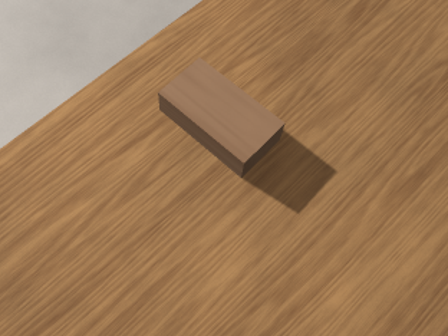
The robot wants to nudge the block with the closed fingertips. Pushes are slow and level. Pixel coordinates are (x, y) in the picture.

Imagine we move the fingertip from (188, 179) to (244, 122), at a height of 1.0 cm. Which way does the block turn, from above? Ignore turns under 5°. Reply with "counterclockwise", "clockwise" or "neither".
counterclockwise
